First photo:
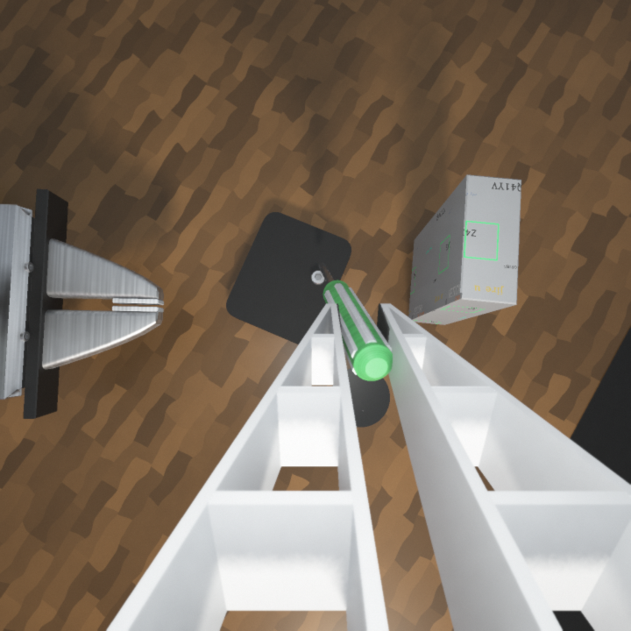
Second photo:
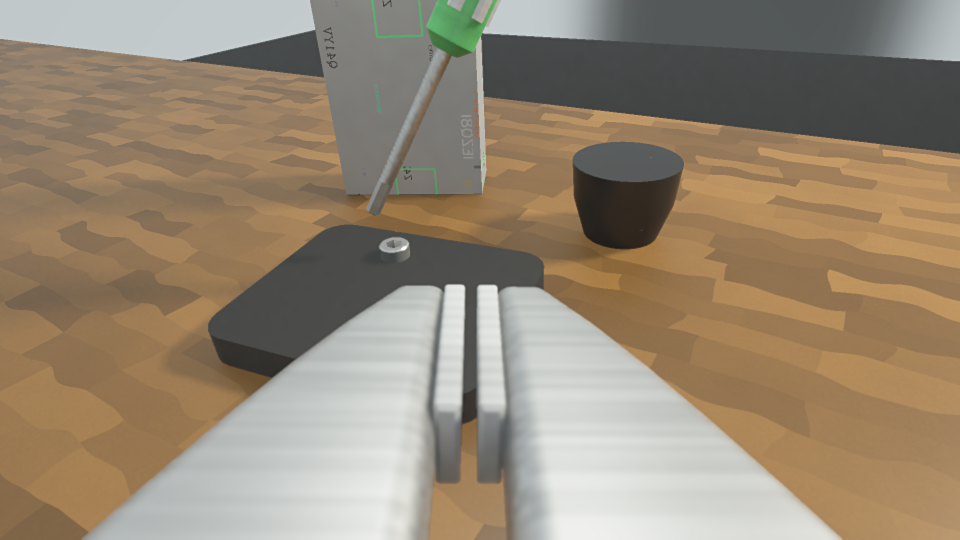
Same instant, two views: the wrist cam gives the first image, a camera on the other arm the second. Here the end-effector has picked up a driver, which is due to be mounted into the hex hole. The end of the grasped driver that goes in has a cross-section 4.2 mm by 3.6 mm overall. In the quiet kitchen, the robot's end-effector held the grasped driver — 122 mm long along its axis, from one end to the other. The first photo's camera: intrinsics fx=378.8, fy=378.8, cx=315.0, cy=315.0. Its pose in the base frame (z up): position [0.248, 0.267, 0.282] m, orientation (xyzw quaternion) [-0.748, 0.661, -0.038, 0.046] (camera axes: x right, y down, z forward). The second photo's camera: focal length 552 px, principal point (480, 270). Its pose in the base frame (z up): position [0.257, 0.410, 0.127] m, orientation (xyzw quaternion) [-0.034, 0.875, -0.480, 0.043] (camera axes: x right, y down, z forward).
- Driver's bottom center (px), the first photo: (321, 265)
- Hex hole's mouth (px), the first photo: (318, 276)
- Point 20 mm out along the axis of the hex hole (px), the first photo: (318, 269)
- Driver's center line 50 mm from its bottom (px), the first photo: (336, 292)
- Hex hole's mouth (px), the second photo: (393, 243)
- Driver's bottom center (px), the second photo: (372, 212)
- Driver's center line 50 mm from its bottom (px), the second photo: (447, 44)
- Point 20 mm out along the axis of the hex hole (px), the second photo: (384, 180)
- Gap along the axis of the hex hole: 9.5 mm
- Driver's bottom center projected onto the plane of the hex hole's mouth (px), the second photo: (377, 241)
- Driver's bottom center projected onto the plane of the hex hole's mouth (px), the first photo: (321, 268)
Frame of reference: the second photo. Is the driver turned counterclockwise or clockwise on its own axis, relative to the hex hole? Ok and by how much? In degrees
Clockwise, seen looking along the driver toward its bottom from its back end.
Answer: Unclear from this view: probably between 13° counterclockwise and 45° counterclockwise. A closer look or another angle would help.
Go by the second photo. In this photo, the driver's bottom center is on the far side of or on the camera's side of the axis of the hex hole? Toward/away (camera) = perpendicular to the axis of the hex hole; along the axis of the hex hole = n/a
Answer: Far side
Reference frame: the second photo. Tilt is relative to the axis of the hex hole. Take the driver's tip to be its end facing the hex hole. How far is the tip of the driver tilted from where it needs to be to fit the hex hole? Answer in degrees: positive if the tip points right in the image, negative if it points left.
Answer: -31°
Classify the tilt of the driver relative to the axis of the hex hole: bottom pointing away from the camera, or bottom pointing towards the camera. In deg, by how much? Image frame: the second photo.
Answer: Towards, 2°
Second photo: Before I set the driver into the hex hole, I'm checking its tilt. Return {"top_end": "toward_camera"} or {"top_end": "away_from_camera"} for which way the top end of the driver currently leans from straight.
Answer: {"top_end": "away_from_camera"}
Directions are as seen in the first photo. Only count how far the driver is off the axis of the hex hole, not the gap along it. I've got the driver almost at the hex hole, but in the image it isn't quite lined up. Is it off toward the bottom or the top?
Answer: top
